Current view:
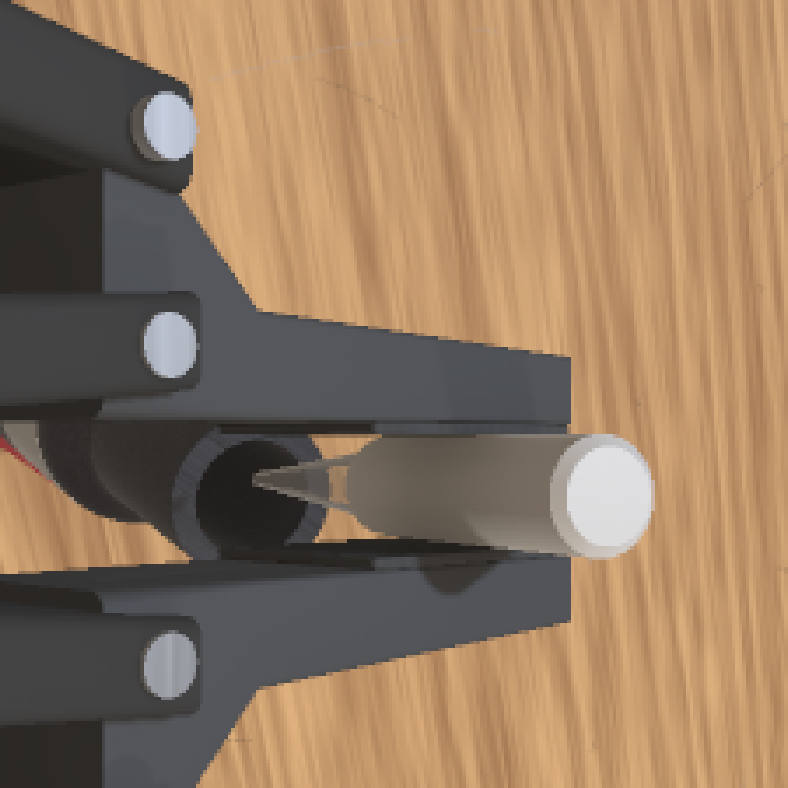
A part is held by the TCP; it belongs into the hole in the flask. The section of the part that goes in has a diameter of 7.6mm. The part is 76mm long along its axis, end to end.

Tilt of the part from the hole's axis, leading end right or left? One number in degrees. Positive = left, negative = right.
1
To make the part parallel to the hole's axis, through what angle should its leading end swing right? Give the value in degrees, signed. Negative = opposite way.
1
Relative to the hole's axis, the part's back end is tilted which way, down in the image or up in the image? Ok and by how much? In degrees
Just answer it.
Up, 12°
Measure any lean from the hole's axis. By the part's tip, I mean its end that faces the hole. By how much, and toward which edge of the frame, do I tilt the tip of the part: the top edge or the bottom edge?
12° toward the top edge
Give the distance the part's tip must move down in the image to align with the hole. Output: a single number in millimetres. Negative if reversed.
5
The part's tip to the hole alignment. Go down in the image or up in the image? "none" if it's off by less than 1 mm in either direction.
Down
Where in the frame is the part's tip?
(257, 479)
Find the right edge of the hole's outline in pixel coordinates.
(308, 491)
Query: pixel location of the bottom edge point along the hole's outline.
(255, 556)
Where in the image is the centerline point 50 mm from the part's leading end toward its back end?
(454, 488)
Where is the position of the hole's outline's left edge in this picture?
(195, 506)
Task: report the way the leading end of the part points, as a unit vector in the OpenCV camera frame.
[-0.49, 0.00, 0.87]
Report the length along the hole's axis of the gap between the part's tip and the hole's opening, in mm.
9 mm
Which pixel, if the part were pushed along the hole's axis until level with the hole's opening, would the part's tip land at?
(230, 462)
